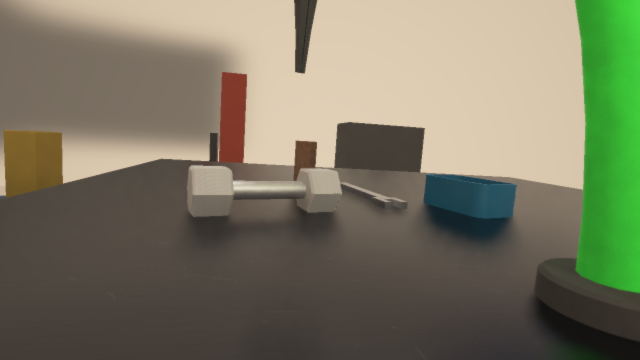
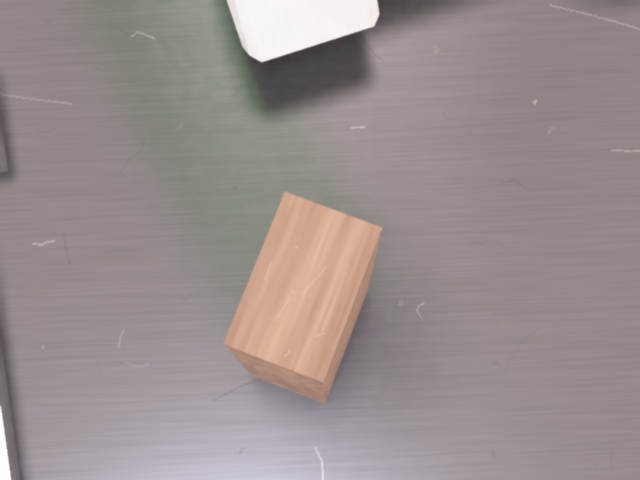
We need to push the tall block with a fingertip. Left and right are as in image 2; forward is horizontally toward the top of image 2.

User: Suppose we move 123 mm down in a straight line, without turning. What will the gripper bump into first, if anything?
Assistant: Nothing
